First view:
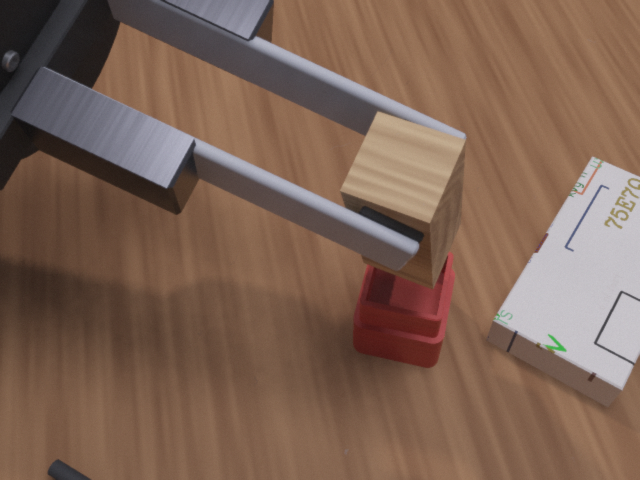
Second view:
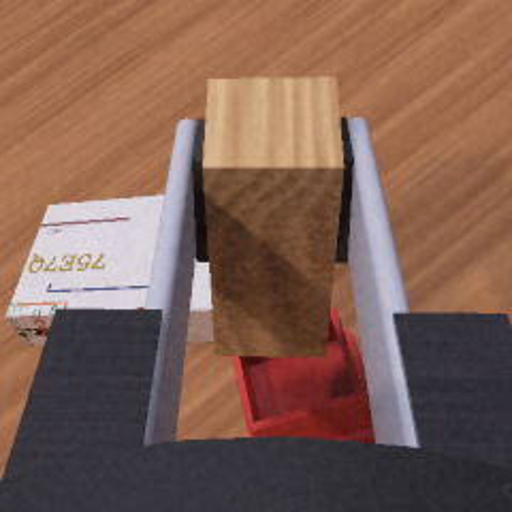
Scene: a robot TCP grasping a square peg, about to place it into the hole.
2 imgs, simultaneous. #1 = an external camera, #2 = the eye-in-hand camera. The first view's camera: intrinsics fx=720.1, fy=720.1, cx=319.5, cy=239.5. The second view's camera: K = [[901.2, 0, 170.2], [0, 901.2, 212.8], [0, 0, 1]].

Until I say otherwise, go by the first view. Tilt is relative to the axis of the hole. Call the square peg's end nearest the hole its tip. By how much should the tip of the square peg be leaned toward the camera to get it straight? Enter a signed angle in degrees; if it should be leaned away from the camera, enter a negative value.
14°

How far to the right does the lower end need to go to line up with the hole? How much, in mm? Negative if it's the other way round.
0

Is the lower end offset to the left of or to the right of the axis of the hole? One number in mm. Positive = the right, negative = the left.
0

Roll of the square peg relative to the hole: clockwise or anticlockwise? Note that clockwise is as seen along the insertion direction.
Clockwise

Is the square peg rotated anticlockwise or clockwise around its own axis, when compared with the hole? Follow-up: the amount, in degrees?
Clockwise, 12 degrees
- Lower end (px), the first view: (412, 243)
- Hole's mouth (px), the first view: (407, 277)
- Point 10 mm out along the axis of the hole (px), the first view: (409, 261)
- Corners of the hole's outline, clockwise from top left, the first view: (380, 241), (448, 255), (436, 315), (365, 300)
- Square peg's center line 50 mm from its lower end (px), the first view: (403, 173)
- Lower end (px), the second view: (269, 312)
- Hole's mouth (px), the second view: (292, 365)
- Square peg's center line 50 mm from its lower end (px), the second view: (272, 140)
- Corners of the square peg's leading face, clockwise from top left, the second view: (218, 270), (321, 271), (326, 357), (215, 355)
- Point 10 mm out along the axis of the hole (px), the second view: (281, 340)
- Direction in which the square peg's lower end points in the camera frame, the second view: [0.07, 0.68, 0.73]
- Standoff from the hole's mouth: 21 mm
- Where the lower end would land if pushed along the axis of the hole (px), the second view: (292, 365)
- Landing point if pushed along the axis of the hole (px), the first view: (407, 277)

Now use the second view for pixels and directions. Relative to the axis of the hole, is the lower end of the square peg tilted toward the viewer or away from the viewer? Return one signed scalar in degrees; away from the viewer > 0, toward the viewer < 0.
6
